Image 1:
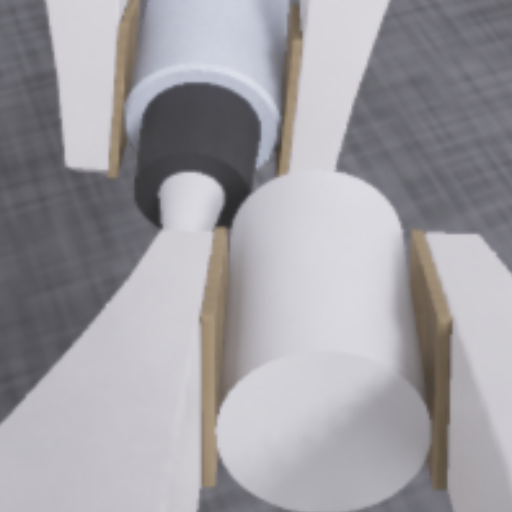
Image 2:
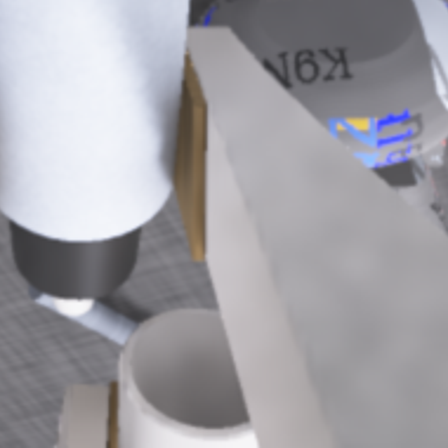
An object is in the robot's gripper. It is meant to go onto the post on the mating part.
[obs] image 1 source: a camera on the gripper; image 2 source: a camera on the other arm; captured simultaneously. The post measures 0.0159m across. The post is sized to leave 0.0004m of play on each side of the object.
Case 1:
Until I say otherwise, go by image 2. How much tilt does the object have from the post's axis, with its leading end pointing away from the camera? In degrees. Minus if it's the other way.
+10
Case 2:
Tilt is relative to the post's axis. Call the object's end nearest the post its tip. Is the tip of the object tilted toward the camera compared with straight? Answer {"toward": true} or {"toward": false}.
{"toward": false}
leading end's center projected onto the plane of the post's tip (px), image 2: [205, 348]
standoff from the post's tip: 3.4 mm
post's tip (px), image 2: [73, 297]
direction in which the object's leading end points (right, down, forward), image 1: [0.02, -0.40, 0.92]
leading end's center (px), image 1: [316, 241]
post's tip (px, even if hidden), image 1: [184, 246]
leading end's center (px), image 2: [203, 367]
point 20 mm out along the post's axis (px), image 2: [70, 405]
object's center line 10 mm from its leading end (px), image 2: [200, 437]
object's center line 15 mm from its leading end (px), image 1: [319, 332]
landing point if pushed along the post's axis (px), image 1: [316, 219]
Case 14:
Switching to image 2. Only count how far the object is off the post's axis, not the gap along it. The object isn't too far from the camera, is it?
No, it isn't.
